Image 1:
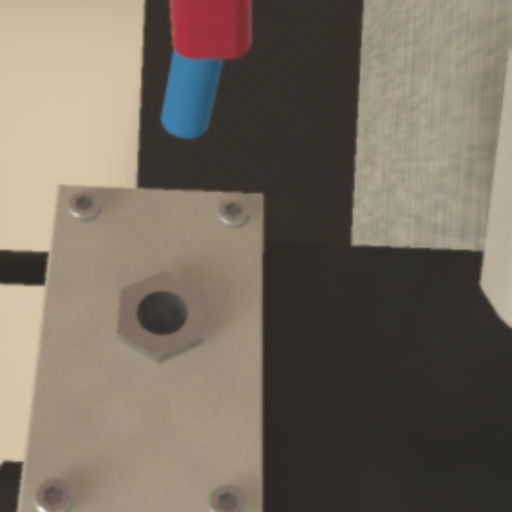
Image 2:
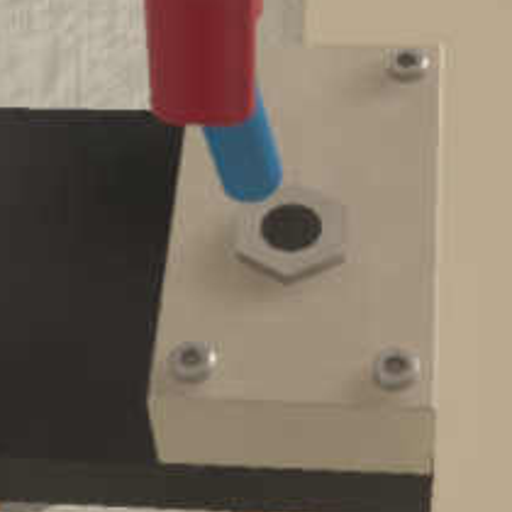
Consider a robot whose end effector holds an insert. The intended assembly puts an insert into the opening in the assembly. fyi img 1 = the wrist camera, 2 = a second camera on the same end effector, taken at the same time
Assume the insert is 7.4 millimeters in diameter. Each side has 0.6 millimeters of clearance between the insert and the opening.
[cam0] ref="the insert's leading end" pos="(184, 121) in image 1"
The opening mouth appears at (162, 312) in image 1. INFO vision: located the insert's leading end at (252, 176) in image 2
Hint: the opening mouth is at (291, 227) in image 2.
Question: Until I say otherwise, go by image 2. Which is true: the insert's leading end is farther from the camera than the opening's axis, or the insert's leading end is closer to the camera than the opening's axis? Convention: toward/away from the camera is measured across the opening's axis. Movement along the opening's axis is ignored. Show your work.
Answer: Image 2: tip at (252, 176), opening at (291, 227)
Image 1: tip at (184, 121), opening at (162, 312)
Let g be the gap along the axis, d the offset away from image 2's camera, and s the offset to the right in image 2
s ≈ -4.5 mm
In image 2 it looks 6.3 mm out along the axis: 0.63 g + 0.77 d + 0.01 s = 6.3
In image 1 it looks 29.9 mm out along the axis: 0.51 g - 0.86 d - 0.08 s = 29.9
Solving: g = 30.2 mm, d = -16.5 mm
Answer: closer
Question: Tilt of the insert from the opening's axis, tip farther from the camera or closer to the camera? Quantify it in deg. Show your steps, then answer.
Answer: If it were straight, the insert would be seen about 41° from end-on
It's seen about 36° from end-on
Its back end leans 41 - 36 = 5° closer to the camera, so its tip points farther from the camera
Answer: 5 deg farther
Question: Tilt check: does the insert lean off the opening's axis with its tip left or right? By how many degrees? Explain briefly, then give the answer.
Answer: Tip at (252, 176)
10 mm back along its center line: (235, 126)
If it were straight, that would be at (247, 117)
The difference has a component of 11.9 px left
At about 8.88 px/mm, that's 11.9 / 8.88 = 1.3 mm
Its back end leans asin(1.3 / 10) = 7° that way, so its tip points right
Answer: 7 deg right
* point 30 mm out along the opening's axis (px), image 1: (163, 210)
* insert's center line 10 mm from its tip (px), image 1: (194, 73)
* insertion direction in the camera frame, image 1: [-0.05, 0.56, 0.83]
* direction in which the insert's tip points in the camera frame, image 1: [-0.17, 0.65, 0.74]
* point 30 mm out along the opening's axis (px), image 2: (283, 74)
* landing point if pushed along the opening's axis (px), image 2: (264, 326)
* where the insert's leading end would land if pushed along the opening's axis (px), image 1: (180, 230)
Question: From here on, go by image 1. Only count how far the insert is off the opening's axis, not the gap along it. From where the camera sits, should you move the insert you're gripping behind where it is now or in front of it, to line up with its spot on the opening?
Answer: In front
